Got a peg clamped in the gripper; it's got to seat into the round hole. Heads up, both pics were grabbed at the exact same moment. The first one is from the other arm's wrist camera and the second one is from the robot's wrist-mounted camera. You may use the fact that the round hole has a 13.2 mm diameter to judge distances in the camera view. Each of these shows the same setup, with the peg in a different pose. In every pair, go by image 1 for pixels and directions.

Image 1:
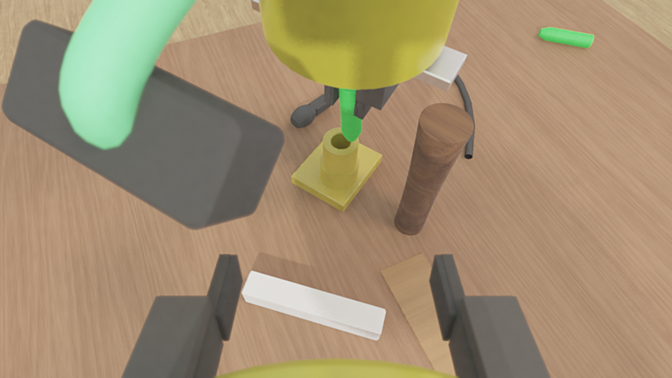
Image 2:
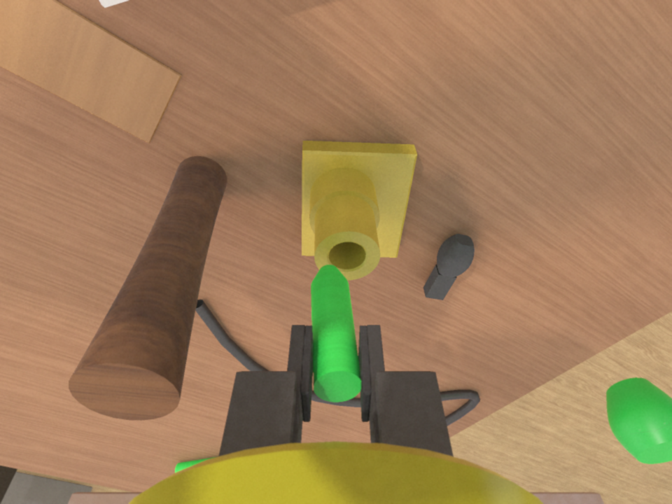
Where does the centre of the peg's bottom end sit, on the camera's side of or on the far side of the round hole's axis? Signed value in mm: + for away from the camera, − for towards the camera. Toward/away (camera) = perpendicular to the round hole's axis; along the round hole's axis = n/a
-1.5
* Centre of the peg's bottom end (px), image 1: (351, 137)
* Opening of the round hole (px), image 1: (340, 140)
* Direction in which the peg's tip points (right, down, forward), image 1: [0.05, 0.49, 0.87]

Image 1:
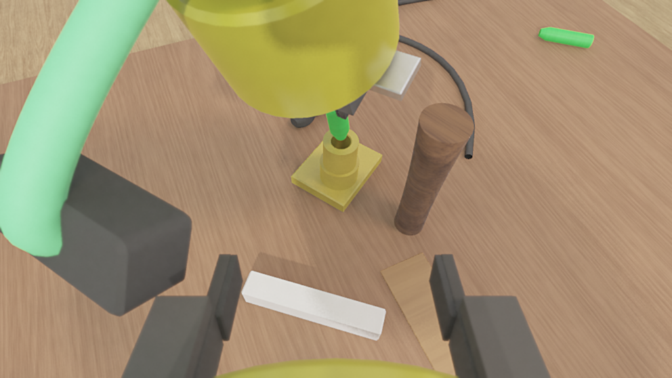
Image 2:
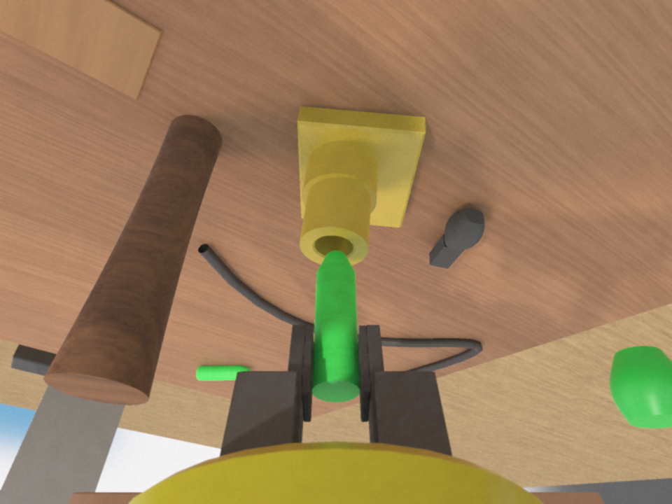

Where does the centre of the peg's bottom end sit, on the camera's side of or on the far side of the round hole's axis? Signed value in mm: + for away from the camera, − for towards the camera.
+1.7
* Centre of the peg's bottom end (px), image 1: (340, 135)
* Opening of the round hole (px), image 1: (340, 140)
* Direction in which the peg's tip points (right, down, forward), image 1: [0.12, 0.47, 0.87]
